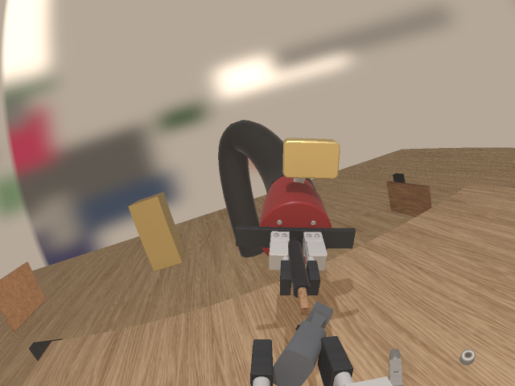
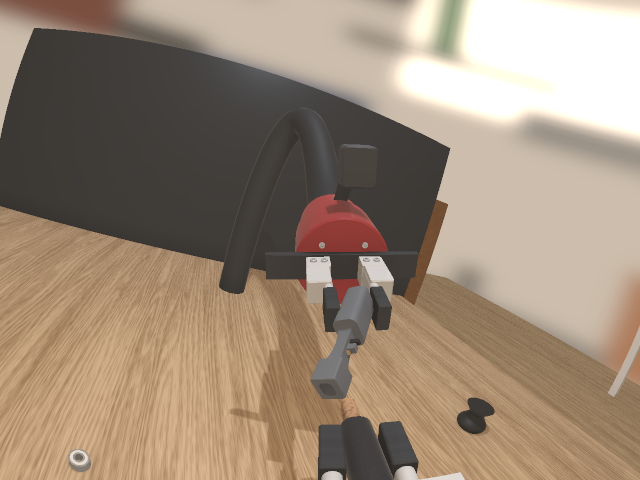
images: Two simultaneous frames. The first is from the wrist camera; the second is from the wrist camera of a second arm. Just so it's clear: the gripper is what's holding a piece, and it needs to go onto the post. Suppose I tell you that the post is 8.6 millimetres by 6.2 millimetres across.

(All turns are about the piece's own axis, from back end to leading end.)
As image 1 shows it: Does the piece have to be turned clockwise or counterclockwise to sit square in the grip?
counterclockwise
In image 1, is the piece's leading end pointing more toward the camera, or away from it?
away
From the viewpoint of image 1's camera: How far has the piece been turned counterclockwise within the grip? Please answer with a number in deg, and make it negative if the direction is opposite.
-25.5
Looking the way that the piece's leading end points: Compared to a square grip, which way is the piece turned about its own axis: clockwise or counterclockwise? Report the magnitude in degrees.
clockwise, 25.5°
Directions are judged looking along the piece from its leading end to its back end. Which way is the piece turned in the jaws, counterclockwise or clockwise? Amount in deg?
counterclockwise, 25.5°
